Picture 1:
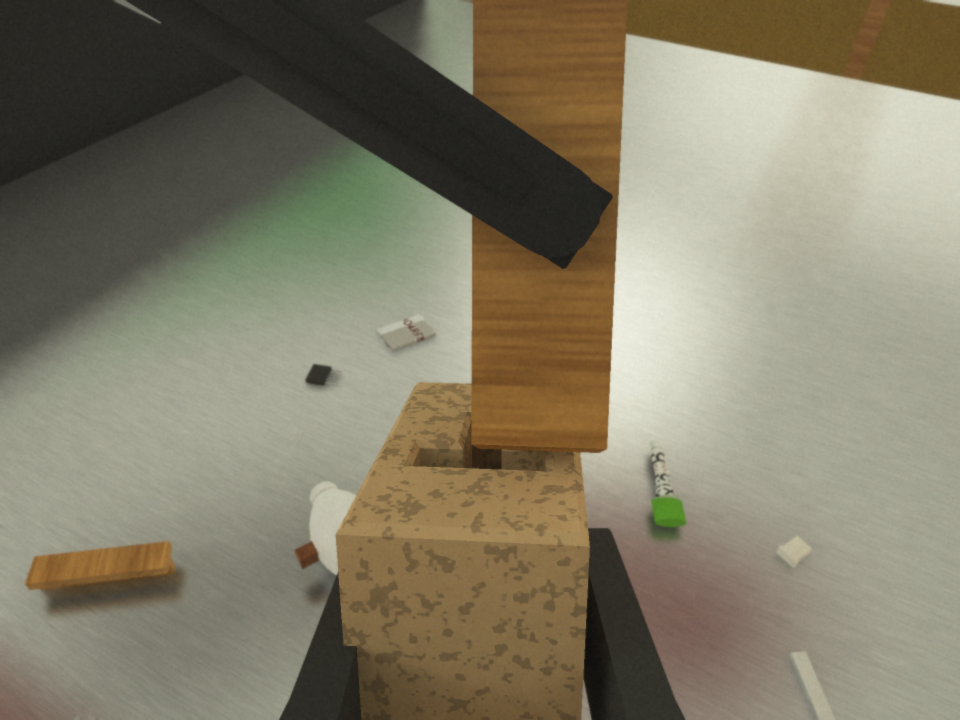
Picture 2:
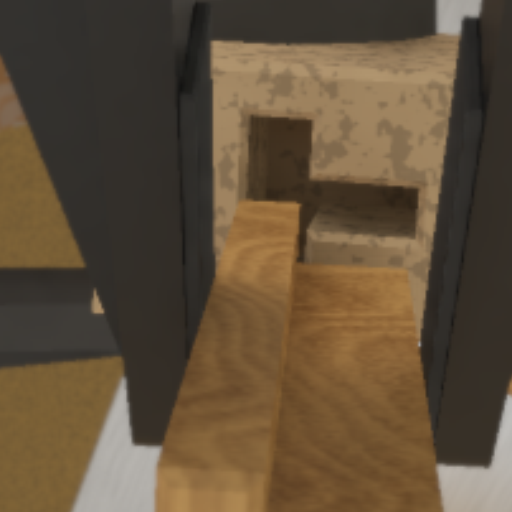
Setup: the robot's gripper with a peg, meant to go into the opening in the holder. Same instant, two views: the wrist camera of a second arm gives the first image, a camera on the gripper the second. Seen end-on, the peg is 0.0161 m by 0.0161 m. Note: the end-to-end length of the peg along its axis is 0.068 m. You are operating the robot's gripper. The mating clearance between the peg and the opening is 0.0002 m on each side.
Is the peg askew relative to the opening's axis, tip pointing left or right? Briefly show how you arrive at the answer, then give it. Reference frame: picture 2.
Tip at (320, 285)
50 mm back along its center line: (308, 492)
If it were straight, that would be at (231, 485)
The difference has a component of 76.6 px right
At about 15.4 px/mm, that's 76.6 / 15.4 = 5.0 mm
Its back end leans asin(5.0 / 50) = 6° that way, so its tip points left
Answer: Left
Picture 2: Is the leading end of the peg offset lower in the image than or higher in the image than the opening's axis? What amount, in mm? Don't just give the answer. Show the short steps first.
Tip at (320, 285), opening at (330, 208)
Gap along the axis ≈ 1.3 mm
Pushed straight in, it lands at (321, 282)
Its miss has a component of 74.2 px down in the image
Scale that way ≈ 10.22 px/mm
Offset = 74.2 / 10.22 = 7.3 mm
Answer: Lower, 7.3 mm
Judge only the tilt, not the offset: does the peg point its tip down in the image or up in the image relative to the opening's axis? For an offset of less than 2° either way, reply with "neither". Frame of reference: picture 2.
neither
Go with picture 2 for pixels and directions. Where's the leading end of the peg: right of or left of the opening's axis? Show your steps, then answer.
Tip at (320, 285), opening at (330, 208)
Gap along the axis ≈ 1.3 mm
Pushed straight in, it lands at (321, 282)
Its miss has a component of 7.4 px left
Scale that way ≈ 10.41 px/mm
Offset = 7.4 / 10.41 = 0.7 mm
Answer: Left
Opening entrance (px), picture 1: (483, 438)
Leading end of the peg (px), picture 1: (539, 432)
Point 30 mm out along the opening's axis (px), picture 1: (483, 207)
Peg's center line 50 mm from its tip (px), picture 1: (549, 20)
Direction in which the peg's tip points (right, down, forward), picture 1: [-0.01, 0.98, 0.20]
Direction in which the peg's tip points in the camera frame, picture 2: [0.06, -0.25, 0.97]
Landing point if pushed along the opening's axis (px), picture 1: (539, 441)
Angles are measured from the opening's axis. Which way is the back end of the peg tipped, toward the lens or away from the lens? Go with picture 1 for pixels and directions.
Away from the lens
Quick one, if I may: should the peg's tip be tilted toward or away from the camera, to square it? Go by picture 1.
Away
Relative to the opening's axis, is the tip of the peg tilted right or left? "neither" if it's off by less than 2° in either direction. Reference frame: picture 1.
neither
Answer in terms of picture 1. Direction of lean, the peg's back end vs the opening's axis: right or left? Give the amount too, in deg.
0°
